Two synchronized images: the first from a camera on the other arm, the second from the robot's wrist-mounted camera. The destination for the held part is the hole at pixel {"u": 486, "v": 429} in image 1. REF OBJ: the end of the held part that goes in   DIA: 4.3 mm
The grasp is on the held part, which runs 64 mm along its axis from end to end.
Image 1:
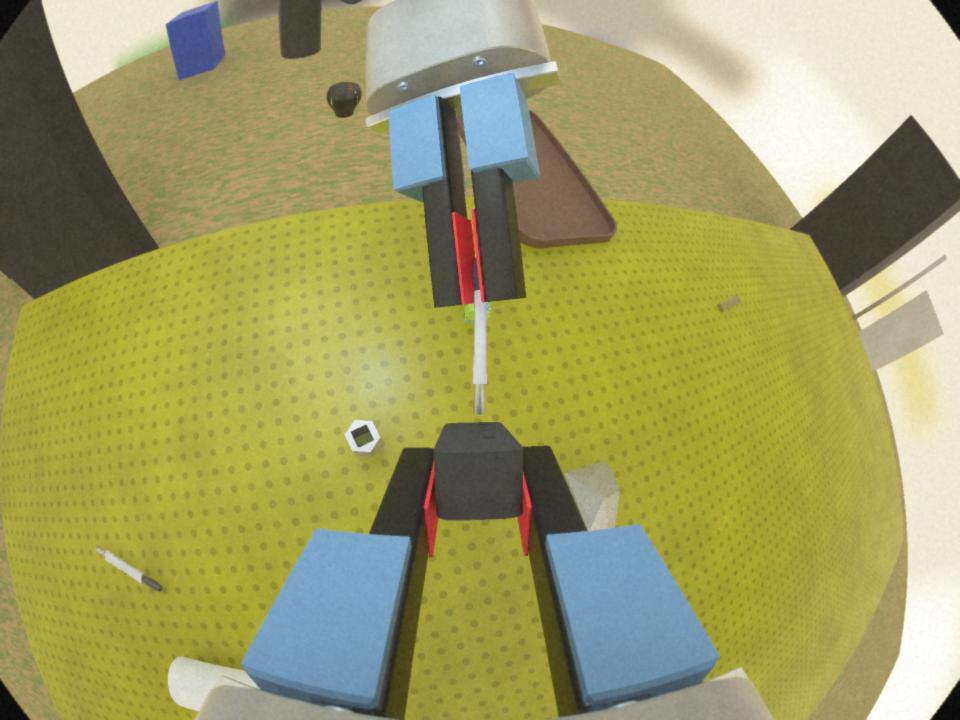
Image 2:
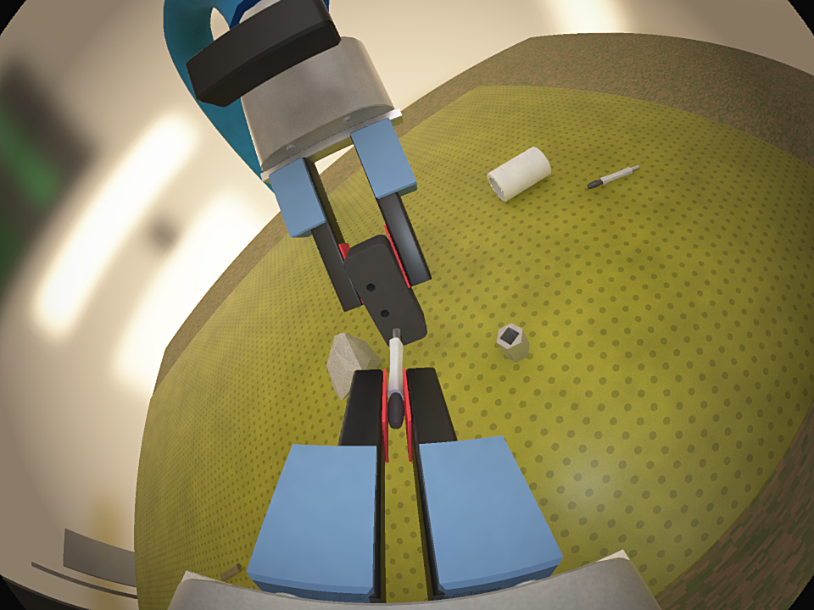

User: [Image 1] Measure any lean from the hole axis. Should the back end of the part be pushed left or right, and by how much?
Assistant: Left, 2°

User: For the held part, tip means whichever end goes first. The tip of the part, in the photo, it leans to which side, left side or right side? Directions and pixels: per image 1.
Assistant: left

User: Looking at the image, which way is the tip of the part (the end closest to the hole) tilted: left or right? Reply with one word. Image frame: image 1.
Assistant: left

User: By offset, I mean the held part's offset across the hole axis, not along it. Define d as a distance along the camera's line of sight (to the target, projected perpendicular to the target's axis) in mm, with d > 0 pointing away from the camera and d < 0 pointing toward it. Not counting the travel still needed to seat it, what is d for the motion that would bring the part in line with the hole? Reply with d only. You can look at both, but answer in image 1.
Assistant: -9.7

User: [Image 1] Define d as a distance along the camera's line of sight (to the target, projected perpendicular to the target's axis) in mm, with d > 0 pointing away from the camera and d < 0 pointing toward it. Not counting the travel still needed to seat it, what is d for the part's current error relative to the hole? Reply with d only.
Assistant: 9.7

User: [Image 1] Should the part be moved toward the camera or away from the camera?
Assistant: toward the camera

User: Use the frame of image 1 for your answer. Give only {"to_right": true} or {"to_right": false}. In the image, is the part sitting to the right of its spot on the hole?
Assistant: {"to_right": false}

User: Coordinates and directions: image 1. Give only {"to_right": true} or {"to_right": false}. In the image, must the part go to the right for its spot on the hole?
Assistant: {"to_right": true}

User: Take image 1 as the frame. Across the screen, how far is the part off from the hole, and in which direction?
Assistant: 2.8 mm to the left
